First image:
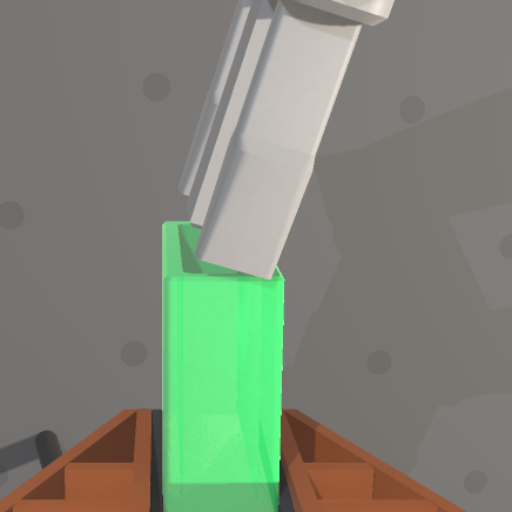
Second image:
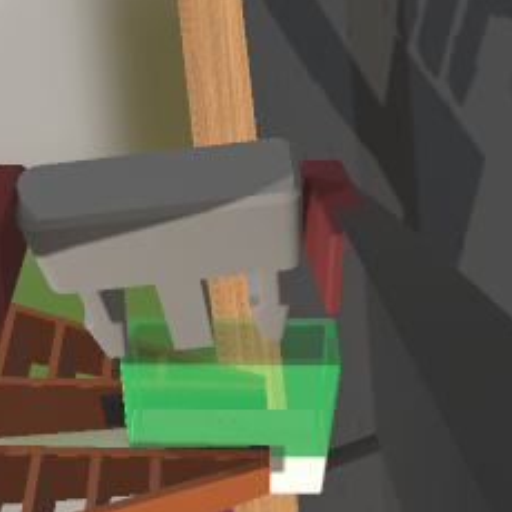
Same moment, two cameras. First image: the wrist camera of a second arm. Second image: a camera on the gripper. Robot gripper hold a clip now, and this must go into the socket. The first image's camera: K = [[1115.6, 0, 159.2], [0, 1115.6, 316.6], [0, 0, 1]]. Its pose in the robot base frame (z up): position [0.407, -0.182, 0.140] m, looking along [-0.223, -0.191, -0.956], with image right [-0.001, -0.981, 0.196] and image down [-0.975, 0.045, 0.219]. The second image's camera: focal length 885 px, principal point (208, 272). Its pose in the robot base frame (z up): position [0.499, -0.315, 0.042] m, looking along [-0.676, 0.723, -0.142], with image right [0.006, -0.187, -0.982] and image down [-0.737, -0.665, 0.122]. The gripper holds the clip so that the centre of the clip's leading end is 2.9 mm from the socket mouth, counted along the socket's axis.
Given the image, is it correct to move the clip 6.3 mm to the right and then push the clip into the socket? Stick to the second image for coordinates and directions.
No. Tilt the clip's back end 6° to the right and 17° away from the viewer, pivoting on its leading end. Turn it 4° clockwise, as seen from its back end. Then make that move, and slide it straight in.
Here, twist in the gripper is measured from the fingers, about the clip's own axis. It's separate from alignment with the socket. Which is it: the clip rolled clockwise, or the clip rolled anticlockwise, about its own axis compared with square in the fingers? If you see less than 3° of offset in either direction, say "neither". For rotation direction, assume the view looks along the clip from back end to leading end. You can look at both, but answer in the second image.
neither
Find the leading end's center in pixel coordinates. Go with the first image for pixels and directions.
(219, 228)
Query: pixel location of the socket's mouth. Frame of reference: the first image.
(215, 245)
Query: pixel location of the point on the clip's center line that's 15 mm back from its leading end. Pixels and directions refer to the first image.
(265, 93)
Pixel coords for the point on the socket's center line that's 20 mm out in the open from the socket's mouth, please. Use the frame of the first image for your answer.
(217, 64)
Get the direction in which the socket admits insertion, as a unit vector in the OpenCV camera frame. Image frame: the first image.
[0.00, 0.97, 0.23]
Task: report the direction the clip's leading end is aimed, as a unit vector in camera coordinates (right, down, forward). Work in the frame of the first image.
[-0.30, 0.90, 0.31]
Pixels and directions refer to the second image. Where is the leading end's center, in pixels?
(193, 329)
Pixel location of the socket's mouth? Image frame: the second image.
(230, 340)
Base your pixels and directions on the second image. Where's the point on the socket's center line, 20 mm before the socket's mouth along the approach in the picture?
(232, 254)
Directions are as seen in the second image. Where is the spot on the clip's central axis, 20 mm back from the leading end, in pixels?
(179, 271)
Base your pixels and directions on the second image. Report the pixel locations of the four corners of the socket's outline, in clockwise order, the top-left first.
(135, 323), (325, 324), (329, 358), (131, 357)
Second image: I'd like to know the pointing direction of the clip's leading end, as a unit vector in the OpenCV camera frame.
[0.10, 0.50, 0.86]
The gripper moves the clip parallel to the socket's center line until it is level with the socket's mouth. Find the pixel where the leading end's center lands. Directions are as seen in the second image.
(194, 340)
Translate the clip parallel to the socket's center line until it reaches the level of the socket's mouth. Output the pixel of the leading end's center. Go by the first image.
(219, 254)
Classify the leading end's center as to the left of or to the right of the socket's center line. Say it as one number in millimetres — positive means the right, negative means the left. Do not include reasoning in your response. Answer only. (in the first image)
0.5
